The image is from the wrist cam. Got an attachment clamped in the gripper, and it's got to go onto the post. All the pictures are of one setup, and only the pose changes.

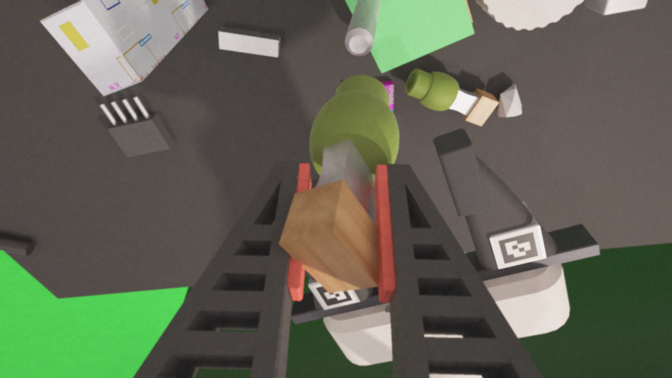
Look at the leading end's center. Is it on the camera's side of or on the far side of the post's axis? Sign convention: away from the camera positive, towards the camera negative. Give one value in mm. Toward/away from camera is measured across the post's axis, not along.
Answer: 2.8
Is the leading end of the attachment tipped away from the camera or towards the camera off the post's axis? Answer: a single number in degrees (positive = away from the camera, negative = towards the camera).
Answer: 0
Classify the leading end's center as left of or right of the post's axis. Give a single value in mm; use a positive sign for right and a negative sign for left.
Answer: 4.8
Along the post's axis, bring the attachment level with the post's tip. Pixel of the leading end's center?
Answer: [370, 55]
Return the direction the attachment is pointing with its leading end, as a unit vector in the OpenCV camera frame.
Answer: [0.15, -0.71, 0.68]

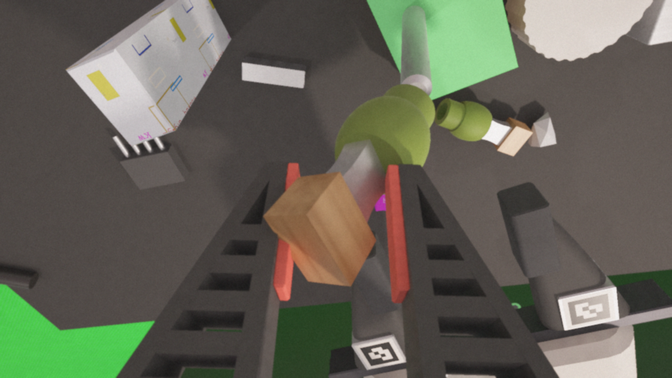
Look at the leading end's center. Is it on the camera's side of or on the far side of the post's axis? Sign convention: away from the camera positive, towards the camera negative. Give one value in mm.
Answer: -0.8
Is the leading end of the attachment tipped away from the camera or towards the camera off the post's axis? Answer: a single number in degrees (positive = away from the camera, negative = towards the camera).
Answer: 5
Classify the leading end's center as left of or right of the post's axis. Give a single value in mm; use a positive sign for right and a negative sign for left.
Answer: -2.6
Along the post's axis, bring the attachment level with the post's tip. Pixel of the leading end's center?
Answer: [407, 90]
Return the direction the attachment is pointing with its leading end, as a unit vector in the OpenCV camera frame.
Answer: [0.46, -0.61, 0.64]

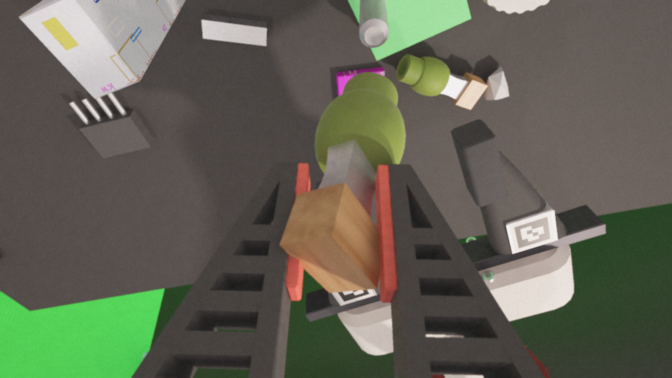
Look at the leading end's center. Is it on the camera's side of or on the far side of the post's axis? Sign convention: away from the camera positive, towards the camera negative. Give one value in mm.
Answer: 4.9
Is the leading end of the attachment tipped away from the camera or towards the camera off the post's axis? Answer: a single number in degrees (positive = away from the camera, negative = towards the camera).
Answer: 1
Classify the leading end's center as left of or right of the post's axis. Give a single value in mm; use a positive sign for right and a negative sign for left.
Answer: -2.0
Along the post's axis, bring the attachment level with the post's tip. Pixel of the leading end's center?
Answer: [368, 50]
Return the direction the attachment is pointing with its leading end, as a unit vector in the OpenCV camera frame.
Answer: [0.19, -0.74, 0.65]

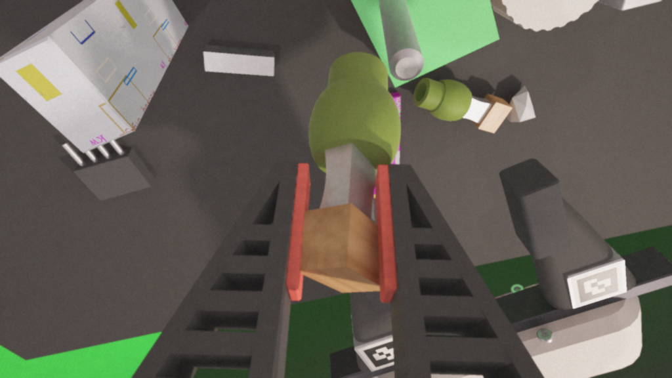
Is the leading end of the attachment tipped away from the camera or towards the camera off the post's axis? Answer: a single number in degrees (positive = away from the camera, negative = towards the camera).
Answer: -14
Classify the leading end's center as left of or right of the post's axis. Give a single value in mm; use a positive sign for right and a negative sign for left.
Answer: -13.4
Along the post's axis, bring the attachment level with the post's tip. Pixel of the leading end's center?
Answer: [358, 67]
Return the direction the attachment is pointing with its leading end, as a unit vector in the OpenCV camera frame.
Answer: [0.08, -0.88, 0.47]

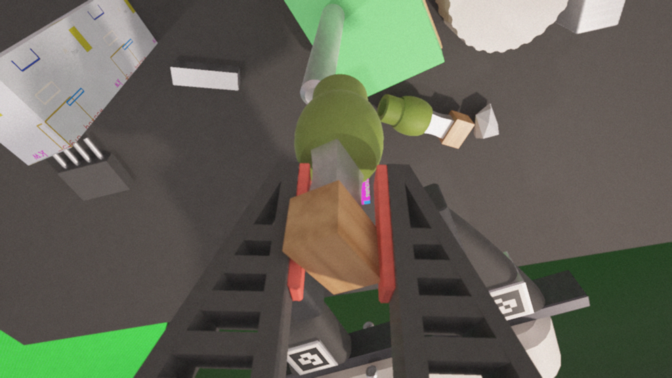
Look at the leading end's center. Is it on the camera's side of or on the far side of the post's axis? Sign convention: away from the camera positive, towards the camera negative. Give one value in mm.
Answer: -3.1
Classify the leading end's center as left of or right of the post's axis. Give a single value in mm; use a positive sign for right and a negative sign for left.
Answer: 7.3
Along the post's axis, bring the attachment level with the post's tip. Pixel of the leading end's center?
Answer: [340, 92]
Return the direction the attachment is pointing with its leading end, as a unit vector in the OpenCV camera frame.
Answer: [0.02, -0.73, 0.69]

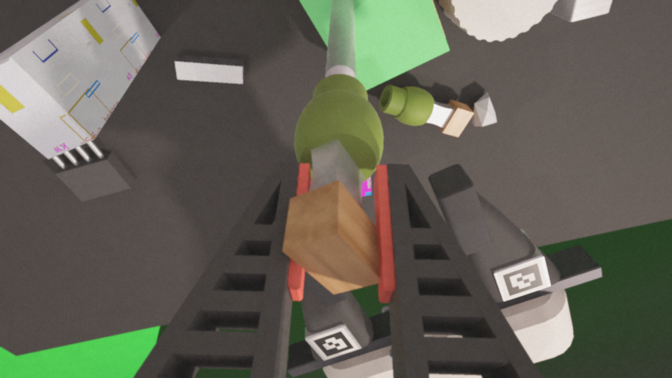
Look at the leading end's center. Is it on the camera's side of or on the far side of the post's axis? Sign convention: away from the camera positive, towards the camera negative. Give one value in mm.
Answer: 0.0
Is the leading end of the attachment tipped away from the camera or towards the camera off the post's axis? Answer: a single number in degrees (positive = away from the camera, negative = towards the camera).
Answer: 0
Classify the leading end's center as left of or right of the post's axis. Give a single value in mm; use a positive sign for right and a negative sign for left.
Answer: 0.0
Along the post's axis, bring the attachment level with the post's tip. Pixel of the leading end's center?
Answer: [340, 82]
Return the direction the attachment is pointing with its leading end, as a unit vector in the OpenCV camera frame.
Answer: [0.02, -0.73, 0.69]

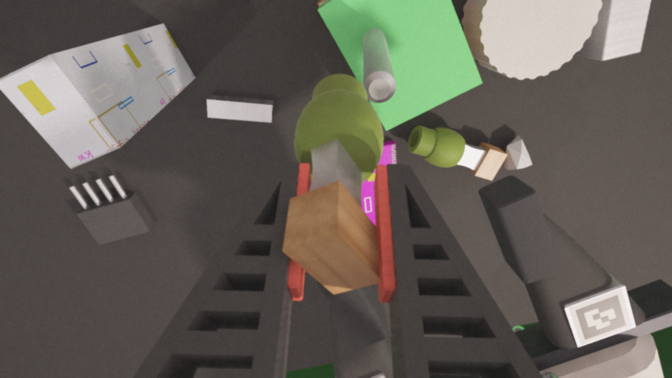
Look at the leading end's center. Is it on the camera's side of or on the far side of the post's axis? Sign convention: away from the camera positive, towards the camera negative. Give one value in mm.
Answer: 1.7
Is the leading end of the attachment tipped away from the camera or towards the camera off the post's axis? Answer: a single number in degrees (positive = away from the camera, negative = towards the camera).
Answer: -12
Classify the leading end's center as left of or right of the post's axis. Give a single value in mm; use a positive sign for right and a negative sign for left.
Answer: -11.6
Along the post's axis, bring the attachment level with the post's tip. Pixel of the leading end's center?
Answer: [340, 94]
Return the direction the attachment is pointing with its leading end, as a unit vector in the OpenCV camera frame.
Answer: [0.02, -0.73, 0.69]

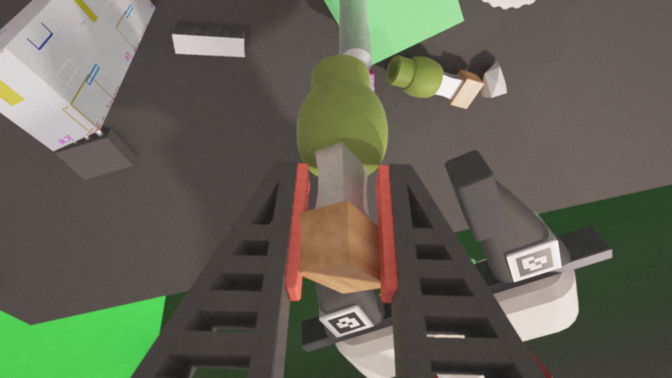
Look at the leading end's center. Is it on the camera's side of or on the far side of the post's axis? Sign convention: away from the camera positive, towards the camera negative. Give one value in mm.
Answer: -2.1
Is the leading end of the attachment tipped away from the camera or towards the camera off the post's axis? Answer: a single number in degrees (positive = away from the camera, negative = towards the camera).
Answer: -7
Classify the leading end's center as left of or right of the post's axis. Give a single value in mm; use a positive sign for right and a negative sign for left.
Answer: -4.4
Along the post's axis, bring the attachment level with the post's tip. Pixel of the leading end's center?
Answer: [340, 61]
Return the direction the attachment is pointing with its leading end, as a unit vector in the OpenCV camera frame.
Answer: [-0.01, -0.87, 0.50]
